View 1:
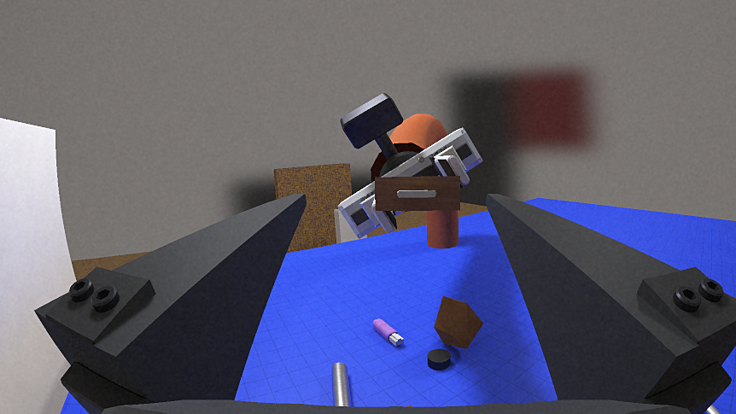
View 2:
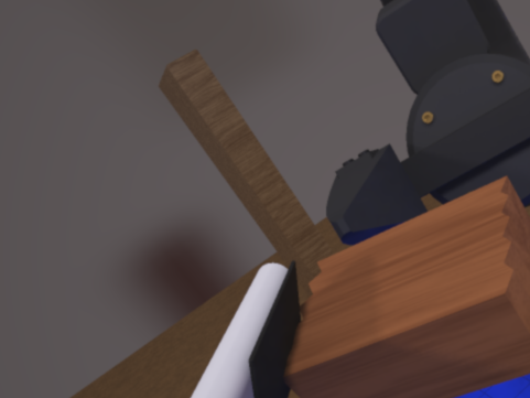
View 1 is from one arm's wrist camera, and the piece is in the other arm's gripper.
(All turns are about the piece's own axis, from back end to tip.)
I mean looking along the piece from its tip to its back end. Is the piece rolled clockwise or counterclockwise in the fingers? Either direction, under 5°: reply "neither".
clockwise
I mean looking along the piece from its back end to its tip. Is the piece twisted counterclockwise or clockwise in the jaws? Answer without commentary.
counterclockwise
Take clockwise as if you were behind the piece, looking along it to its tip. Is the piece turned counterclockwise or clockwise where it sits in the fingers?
counterclockwise
